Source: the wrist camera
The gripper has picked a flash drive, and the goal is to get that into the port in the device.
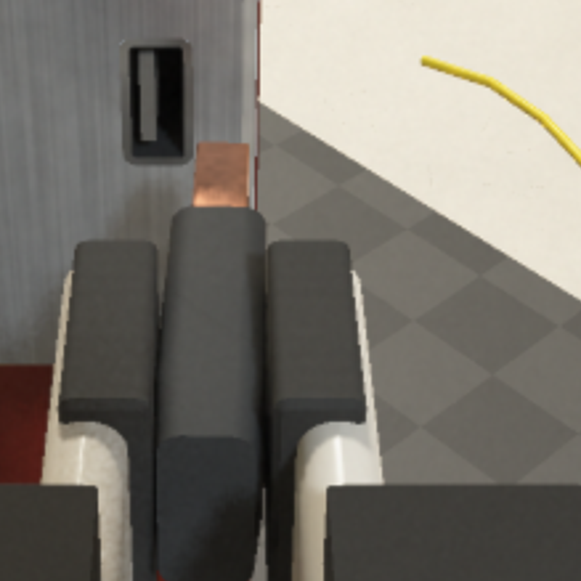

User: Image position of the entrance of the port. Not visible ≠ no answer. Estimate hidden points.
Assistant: [157, 103]
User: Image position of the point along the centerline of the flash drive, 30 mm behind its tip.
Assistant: [210, 430]
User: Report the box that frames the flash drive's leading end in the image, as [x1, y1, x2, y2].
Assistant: [196, 140, 249, 259]
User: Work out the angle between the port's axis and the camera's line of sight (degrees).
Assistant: 35 degrees
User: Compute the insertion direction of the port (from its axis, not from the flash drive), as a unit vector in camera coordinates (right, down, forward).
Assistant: [0.00, -0.53, 0.85]
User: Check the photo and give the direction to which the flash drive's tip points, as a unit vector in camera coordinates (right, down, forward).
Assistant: [0.03, -0.44, 0.89]
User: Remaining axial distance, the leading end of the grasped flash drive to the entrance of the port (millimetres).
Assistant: 11.6 mm
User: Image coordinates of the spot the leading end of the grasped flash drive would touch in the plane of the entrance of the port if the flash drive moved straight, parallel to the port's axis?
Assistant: [222, 123]
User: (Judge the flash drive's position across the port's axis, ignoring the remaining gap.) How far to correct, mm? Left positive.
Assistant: 6.0 mm
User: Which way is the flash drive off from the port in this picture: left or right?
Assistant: right
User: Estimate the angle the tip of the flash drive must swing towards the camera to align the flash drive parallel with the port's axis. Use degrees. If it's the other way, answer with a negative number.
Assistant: +6
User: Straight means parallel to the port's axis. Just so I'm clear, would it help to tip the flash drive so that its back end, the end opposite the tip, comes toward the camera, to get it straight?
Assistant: No
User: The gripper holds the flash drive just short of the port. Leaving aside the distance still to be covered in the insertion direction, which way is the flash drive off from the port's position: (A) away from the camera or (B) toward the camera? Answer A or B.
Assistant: A
